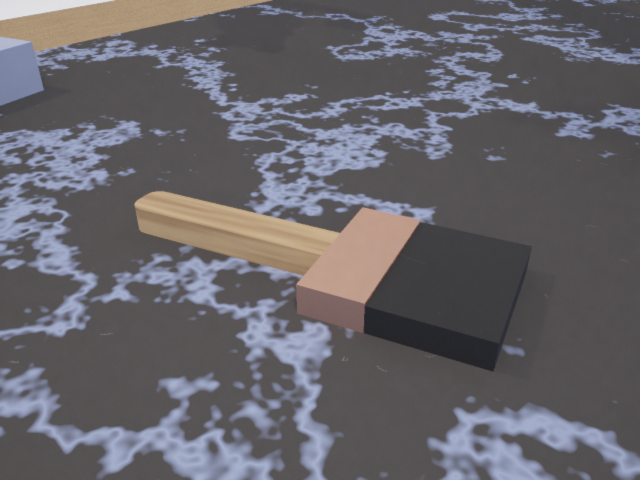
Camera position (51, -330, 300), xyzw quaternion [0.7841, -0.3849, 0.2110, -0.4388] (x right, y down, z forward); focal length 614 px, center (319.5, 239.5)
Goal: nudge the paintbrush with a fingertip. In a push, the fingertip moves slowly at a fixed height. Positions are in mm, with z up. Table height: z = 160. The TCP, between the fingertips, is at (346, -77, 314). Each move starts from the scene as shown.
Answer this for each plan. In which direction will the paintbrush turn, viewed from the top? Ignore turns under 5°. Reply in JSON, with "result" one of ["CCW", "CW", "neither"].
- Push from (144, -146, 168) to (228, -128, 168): {"result": "CW"}
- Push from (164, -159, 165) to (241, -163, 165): {"result": "CW"}
